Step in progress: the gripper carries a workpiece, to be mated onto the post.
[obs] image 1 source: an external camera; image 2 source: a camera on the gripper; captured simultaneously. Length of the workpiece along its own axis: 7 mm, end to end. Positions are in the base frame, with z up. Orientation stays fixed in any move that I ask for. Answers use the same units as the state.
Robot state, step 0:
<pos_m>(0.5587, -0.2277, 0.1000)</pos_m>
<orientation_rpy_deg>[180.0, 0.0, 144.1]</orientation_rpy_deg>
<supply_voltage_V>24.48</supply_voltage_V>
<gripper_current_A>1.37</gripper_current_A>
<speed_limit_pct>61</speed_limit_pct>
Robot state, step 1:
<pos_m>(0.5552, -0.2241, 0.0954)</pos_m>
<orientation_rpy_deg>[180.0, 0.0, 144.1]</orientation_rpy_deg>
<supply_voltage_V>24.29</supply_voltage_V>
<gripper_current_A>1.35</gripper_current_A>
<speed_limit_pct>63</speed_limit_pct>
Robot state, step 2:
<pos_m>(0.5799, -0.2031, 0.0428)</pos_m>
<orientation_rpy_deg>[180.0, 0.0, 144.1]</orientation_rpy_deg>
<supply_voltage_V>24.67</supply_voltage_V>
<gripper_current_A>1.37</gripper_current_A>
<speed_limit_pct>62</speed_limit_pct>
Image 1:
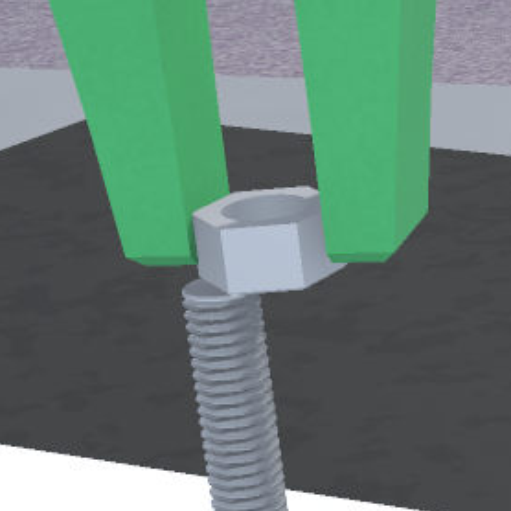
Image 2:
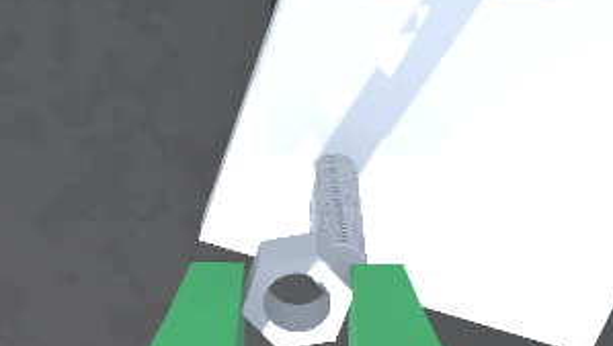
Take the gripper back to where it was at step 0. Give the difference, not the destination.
(-0.0212, -0.0246, 0.0572)
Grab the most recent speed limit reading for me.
62%
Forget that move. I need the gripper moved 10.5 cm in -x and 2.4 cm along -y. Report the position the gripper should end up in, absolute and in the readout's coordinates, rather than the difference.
(0.4749, -0.2271, 0.0428)
